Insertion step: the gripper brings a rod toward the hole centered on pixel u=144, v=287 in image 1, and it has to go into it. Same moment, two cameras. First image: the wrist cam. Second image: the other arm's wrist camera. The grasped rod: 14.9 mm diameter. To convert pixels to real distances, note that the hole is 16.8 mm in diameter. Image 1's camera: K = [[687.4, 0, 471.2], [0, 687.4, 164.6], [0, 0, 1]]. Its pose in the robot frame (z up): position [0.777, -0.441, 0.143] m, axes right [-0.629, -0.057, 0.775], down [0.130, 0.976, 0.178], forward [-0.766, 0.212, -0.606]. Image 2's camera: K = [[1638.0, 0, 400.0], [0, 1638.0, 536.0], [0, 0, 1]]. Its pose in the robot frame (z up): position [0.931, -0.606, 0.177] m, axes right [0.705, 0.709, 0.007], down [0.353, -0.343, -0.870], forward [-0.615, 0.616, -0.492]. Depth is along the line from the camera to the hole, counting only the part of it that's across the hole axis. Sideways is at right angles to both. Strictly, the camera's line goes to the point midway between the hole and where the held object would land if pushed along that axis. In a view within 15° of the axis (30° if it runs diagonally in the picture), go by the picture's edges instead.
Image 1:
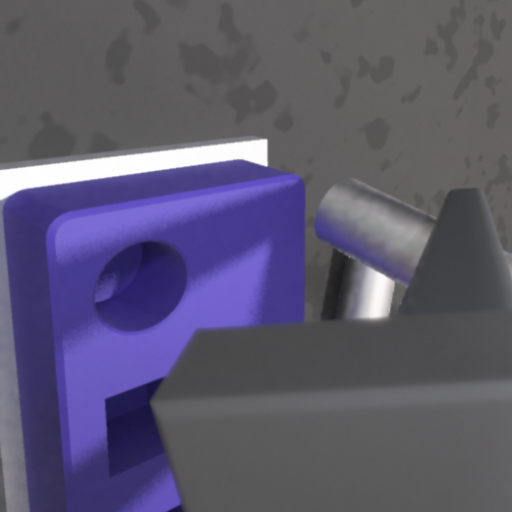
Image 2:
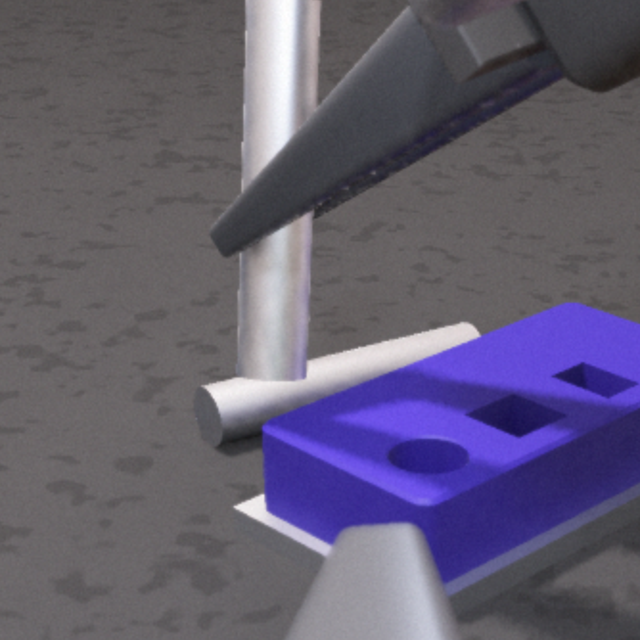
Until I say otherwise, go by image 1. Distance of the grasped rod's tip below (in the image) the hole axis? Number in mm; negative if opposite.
-28.0
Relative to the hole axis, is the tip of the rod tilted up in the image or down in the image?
Up
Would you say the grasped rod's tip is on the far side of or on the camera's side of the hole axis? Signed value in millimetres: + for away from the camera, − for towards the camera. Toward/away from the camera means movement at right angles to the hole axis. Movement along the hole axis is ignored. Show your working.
Image 1: tip at x=339, y=210, hole at x=144, y=287
Image 2: tip at x=271, y=375, hole at x=428, y=454
Let g be the gap along the axis, d the offset away from image 1's camera, and s the offset downward in image 1
s ≈ -28.0 mm
In image 1 it looks 22.7 mm out along the axis: 0.54 g + 0.83 d + 0.16 s = 22.7
In image 2 it looks 16.2 mm out along the axis: 0.89 g + 0.43 d + 0.11 s = 16.2
Solving: g = 8.5 mm, d = 27.2 mm
Final answer: 27.2
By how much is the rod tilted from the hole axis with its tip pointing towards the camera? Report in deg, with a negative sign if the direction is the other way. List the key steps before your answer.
If it were straight, the rod would be seen about 43° from end-on
It's seen about 56° from end-on
Its rear end leans 56 - 43 = 13° away from the camera, so its tip points towards the camera
Final answer: 13
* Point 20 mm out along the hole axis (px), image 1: x=204, y=322
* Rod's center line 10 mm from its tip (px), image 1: x=375, y=229
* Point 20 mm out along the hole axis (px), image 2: x=430, y=364
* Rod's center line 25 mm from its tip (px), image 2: x=275, y=257
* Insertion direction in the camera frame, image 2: [-0.01, 0.87, 0.49]
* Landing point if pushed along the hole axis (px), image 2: x=273, y=410
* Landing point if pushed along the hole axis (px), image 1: x=315, y=202
